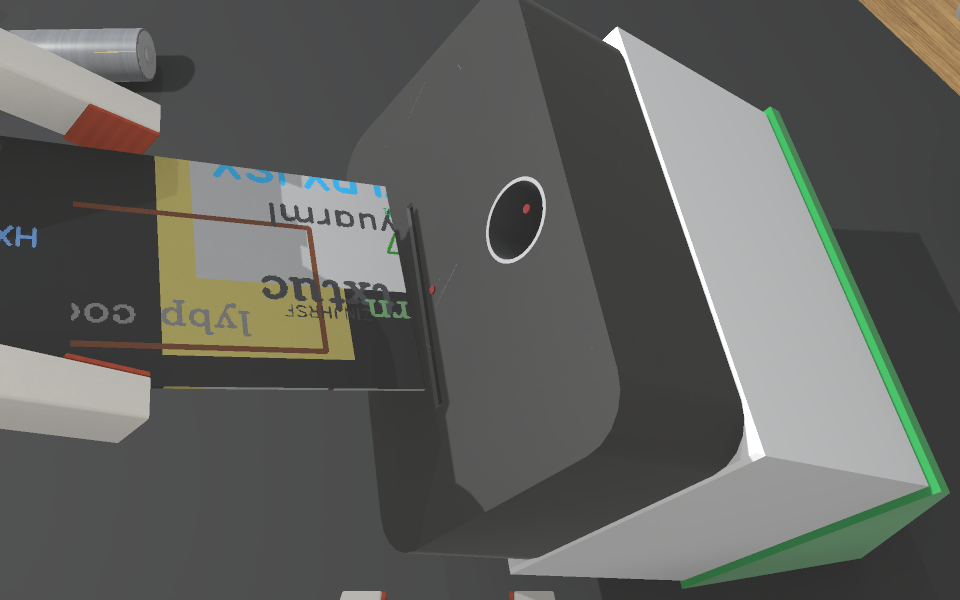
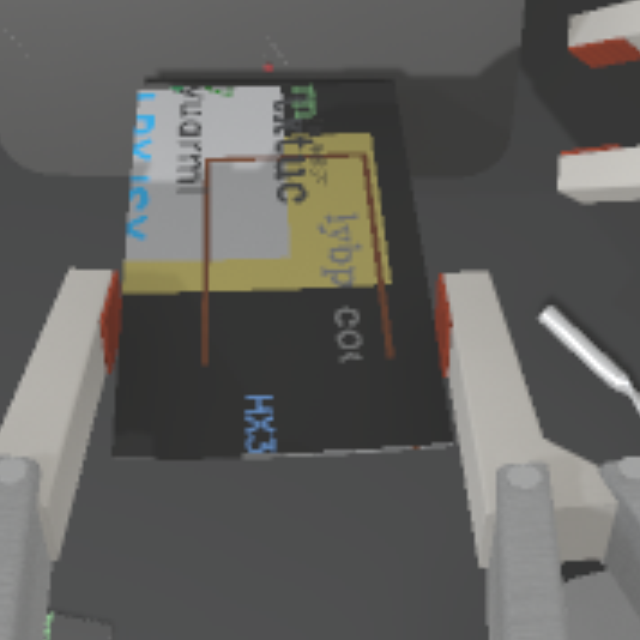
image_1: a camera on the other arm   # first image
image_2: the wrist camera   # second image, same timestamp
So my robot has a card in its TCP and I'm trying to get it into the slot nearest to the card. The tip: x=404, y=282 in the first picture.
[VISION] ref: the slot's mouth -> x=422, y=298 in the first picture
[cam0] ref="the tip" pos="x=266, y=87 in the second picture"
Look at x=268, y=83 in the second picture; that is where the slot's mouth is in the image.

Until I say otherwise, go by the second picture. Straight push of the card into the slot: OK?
No. Tilt the card's back end 4° left and 11° to the near side, pivoting on its tip. Shift the card 3.9 mm to the far side. Then slide it straight in.
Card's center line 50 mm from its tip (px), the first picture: x=173, y=265
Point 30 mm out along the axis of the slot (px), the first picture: x=309, y=268
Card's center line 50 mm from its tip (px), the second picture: x=274, y=277
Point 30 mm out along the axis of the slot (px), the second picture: x=263, y=162
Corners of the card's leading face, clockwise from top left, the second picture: x=145, y=88, x=387, y=81, x=387, y=84, x=146, y=91
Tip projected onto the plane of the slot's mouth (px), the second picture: x=268, y=67
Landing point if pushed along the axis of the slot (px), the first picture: x=432, y=290
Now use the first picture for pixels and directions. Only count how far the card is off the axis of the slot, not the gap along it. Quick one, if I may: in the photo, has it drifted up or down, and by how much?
Up, 2.5 mm
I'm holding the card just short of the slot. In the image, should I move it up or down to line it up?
down
